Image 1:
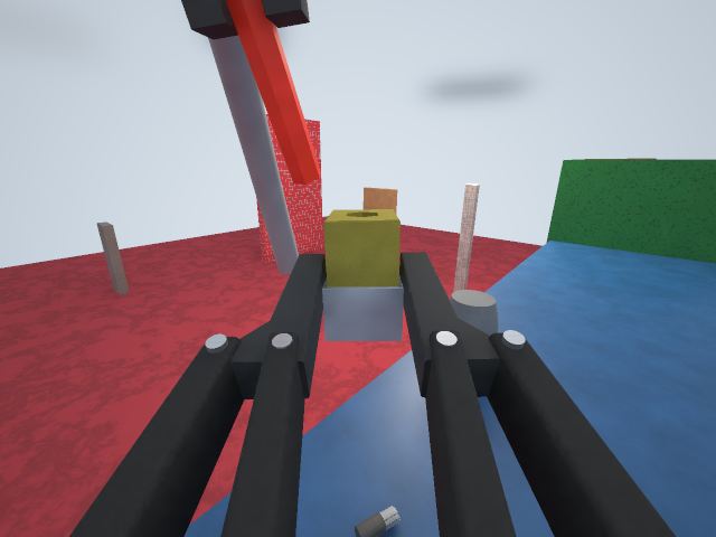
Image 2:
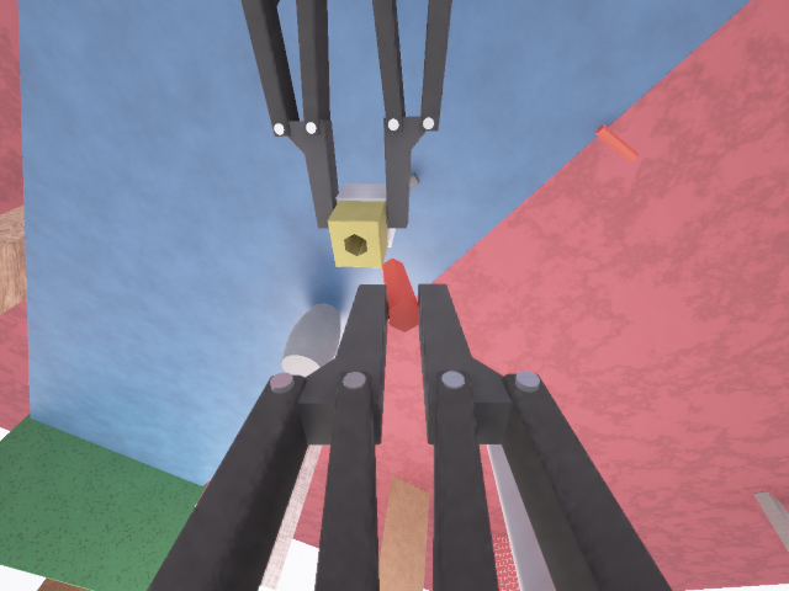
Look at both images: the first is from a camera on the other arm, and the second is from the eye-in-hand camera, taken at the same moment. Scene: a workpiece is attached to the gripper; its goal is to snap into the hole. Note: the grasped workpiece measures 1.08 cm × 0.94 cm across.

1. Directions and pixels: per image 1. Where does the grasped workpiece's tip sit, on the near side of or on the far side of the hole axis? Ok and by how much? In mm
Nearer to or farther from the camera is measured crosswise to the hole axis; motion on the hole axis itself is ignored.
far side, 6 mm
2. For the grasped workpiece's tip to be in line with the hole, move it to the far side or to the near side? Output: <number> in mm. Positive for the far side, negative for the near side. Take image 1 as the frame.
-6
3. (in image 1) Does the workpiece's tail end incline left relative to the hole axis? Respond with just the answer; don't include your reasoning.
yes
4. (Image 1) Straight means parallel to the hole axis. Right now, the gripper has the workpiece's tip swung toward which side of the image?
Right
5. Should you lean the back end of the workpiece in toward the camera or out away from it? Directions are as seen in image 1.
away
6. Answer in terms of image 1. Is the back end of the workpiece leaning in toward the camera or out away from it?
toward
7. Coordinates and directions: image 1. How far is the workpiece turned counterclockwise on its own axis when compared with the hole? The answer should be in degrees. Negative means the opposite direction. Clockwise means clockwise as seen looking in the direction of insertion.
-1
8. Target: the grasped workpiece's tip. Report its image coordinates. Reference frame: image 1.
[307, 178]
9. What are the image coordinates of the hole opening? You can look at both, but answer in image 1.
[362, 214]
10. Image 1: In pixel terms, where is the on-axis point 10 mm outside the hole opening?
[362, 184]
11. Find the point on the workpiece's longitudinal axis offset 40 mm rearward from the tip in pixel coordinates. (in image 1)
[261, 41]
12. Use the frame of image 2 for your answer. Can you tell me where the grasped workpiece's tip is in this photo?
[392, 269]
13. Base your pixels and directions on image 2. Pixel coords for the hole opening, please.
[355, 245]
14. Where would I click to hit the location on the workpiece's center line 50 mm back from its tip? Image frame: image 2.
[403, 311]
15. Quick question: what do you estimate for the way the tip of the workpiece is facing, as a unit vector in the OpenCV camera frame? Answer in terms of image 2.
[-0.07, -0.34, 0.94]
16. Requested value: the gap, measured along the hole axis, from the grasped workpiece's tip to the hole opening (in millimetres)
12 mm
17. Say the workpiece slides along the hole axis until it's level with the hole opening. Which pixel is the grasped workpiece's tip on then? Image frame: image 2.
[396, 254]
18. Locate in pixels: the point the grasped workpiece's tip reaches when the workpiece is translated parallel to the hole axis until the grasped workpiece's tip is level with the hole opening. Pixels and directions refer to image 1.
[309, 213]
